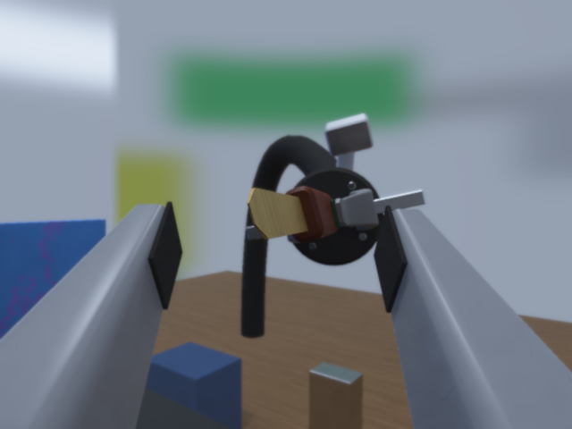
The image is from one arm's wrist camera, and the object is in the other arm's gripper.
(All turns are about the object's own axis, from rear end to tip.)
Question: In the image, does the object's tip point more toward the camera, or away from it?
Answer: Toward
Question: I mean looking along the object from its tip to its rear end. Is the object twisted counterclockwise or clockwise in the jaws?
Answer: Counterclockwise
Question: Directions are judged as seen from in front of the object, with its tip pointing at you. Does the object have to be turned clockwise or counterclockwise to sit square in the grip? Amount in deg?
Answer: 4° clockwise
